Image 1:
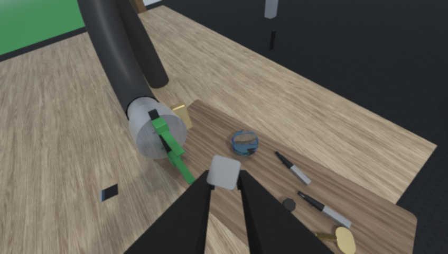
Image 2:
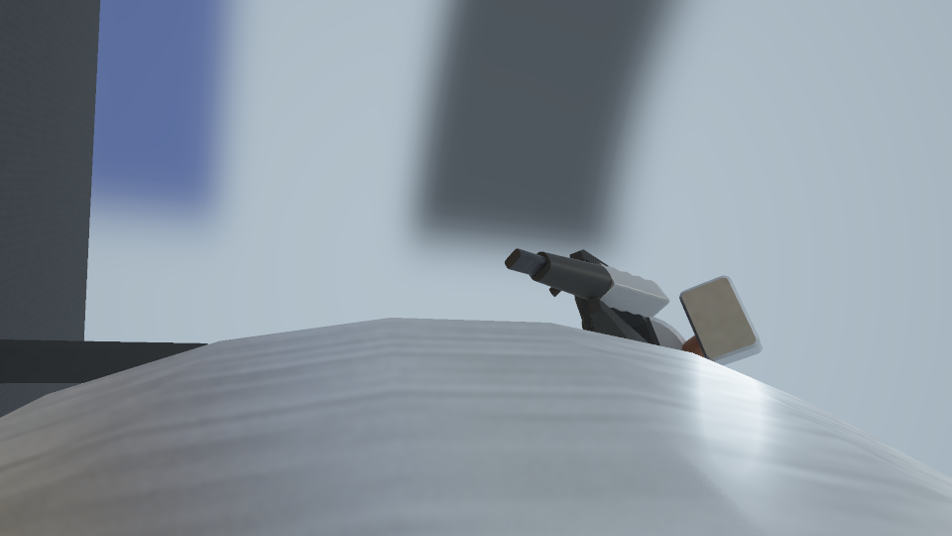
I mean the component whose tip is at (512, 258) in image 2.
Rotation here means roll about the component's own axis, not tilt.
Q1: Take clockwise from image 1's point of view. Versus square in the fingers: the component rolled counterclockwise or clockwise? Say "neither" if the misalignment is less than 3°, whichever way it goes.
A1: Clockwise
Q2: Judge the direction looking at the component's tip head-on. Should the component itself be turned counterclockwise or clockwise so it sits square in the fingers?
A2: Clockwise
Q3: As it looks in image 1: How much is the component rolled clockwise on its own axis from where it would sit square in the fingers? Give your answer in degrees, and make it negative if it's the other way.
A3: 16
